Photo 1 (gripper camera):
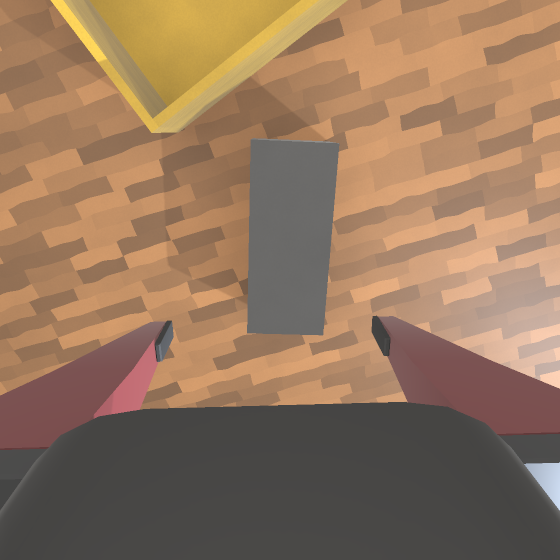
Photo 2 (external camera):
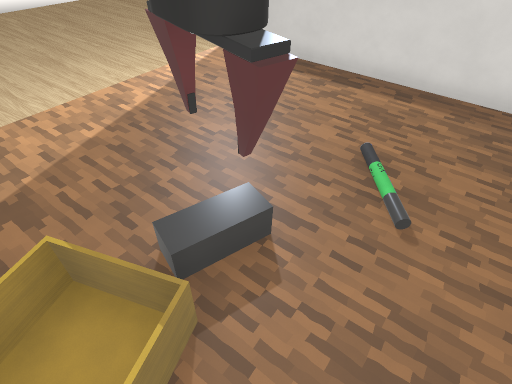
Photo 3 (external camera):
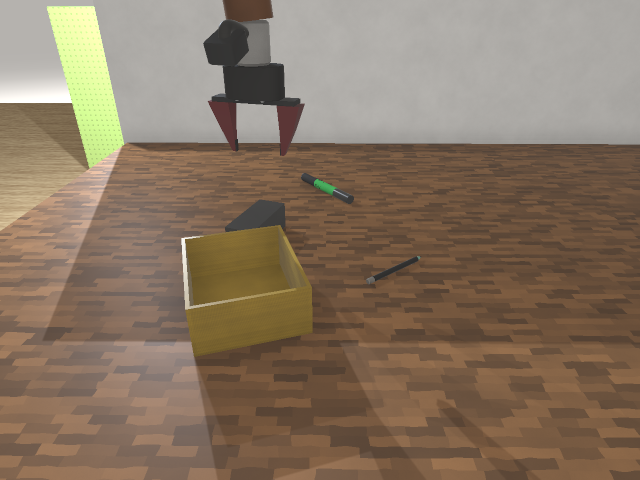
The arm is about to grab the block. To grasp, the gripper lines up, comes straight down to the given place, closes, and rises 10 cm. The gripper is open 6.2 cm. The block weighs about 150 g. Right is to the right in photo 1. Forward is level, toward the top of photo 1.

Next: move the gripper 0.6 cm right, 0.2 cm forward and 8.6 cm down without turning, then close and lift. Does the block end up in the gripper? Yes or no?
No

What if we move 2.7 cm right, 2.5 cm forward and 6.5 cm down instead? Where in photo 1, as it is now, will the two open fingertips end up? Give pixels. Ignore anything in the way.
(261, 211) and (401, 208)

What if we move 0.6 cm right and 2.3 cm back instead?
(198, 391) and (385, 386)

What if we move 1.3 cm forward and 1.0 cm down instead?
(176, 277) and (367, 273)

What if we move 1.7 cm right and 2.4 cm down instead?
(234, 299) and (403, 295)

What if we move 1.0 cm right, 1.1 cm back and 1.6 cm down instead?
(213, 335) and (387, 331)

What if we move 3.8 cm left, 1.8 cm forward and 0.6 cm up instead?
(24, 281) and (246, 276)

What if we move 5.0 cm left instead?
(9, 330) and (210, 325)
